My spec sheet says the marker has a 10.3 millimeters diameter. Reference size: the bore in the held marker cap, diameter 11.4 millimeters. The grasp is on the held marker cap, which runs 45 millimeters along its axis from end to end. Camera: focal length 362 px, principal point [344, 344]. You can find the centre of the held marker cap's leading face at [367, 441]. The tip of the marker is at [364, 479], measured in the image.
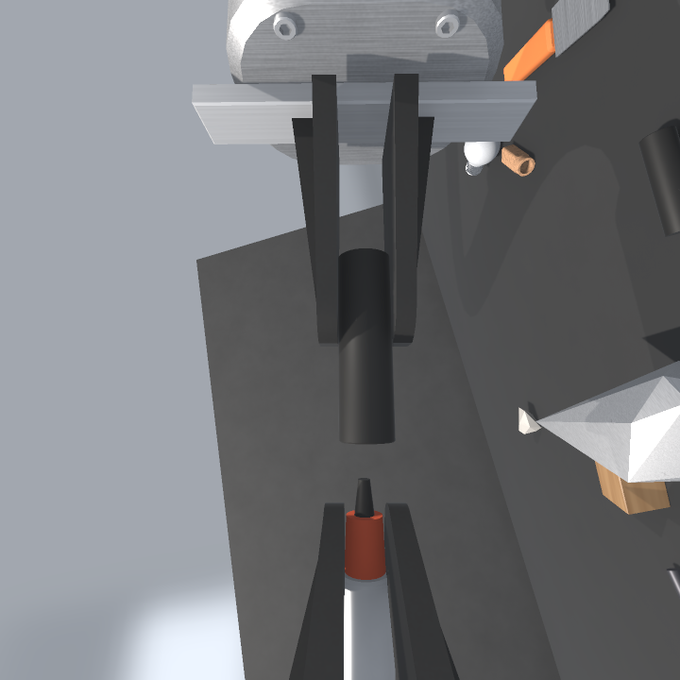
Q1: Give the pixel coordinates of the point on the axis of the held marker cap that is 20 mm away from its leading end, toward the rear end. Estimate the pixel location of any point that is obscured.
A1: [365, 356]

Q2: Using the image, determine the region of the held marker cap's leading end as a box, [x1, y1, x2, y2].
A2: [339, 439, 395, 444]

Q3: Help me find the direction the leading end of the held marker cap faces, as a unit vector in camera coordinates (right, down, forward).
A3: [0.01, 0.99, -0.17]

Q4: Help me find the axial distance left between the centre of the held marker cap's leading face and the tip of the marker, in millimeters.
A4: 10

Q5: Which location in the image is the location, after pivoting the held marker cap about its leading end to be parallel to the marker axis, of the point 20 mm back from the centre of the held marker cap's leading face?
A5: [366, 356]

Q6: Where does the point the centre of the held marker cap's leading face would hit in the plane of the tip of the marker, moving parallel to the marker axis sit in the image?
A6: [367, 488]

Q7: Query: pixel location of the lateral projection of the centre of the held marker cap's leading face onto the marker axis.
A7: [363, 437]

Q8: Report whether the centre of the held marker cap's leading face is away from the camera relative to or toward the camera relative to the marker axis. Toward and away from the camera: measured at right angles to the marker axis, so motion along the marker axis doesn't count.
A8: toward

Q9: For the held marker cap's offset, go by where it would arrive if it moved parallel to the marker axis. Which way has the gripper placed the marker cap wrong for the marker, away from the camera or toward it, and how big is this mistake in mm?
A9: Toward the camera, 11 mm.

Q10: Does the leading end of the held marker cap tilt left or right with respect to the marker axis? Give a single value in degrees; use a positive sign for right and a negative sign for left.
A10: 0

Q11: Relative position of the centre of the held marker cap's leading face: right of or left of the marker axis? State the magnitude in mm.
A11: 1 mm right
